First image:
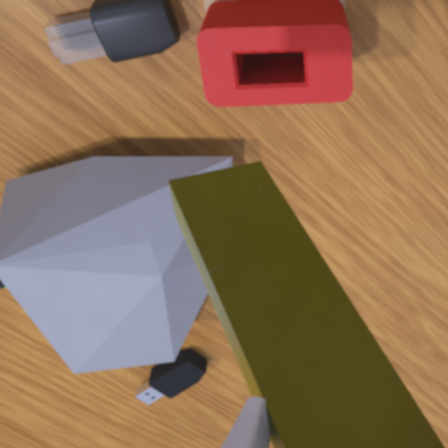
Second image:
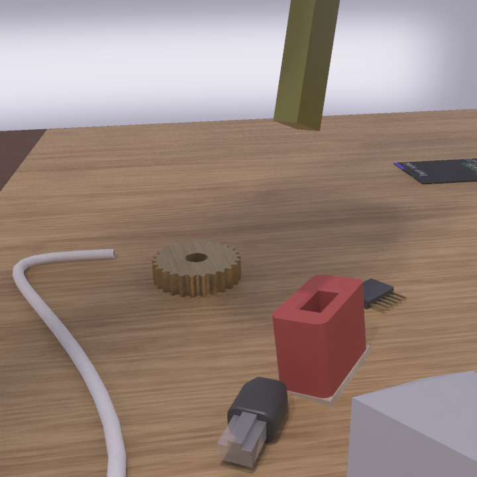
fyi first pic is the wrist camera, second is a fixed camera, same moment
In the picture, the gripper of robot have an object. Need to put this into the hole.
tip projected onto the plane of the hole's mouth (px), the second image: (312, 310)
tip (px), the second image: (297, 126)
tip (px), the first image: (218, 188)
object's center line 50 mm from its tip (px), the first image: (304, 352)
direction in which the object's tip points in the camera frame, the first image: [-0.43, -0.60, 0.67]
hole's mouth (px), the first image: (271, 69)
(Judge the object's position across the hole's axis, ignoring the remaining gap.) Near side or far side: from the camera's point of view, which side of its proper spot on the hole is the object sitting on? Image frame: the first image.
Far side
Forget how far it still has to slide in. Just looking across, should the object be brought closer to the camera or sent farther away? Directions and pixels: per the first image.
closer
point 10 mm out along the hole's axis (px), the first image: (270, 81)
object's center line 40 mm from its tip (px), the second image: (315, 5)
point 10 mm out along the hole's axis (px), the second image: (317, 275)
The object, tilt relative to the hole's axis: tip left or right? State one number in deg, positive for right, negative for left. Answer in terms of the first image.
-19.9
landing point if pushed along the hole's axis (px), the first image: (238, 76)
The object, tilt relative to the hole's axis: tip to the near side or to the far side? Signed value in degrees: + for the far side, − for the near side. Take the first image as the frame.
-1.4
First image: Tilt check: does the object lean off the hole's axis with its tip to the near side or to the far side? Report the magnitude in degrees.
near side, 1.4 degrees
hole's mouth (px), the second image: (319, 299)
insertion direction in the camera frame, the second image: [0.12, 0.94, 0.32]
